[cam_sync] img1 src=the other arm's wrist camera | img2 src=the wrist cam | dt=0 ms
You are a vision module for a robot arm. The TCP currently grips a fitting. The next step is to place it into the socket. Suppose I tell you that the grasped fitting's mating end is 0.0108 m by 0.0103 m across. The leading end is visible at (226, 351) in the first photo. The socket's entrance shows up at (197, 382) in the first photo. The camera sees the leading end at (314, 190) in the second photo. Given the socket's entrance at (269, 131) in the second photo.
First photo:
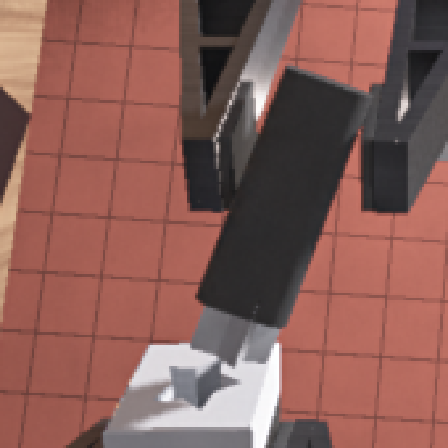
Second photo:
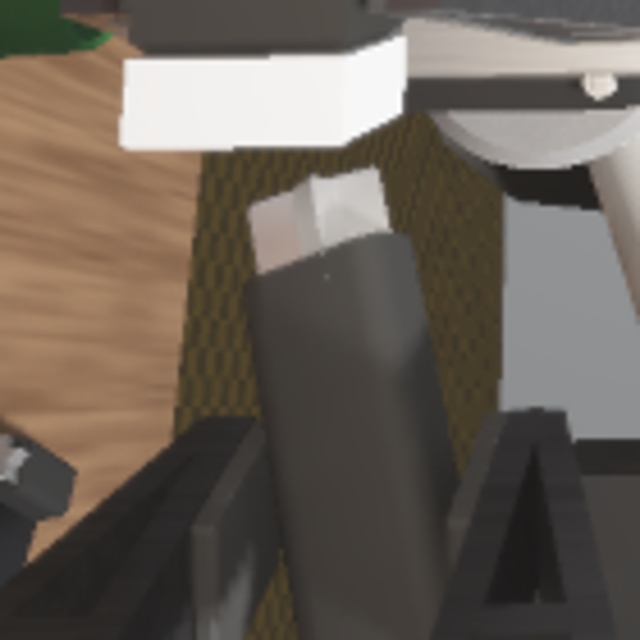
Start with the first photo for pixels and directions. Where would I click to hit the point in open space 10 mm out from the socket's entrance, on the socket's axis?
(195, 313)

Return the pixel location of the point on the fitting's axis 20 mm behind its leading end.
(282, 202)

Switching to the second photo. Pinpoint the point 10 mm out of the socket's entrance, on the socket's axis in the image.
(262, 252)

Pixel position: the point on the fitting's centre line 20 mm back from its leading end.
(359, 435)

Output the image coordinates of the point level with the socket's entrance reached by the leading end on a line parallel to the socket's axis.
(318, 128)

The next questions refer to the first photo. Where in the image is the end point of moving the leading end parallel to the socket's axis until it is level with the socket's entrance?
(226, 386)

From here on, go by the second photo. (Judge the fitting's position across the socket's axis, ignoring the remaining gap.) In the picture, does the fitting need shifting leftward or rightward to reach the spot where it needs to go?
It needs shifting leftward.

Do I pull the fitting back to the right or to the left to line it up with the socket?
left

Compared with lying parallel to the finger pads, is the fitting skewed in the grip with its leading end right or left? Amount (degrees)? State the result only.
19 degrees left

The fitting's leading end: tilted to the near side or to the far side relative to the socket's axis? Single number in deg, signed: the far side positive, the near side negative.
+23

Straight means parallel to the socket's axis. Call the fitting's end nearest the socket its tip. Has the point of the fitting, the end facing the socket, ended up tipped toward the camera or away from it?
Away from it

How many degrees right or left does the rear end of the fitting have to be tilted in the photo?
13° left.

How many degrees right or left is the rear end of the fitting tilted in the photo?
13° right.

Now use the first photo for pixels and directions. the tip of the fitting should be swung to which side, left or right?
right

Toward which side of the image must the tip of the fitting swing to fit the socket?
Right
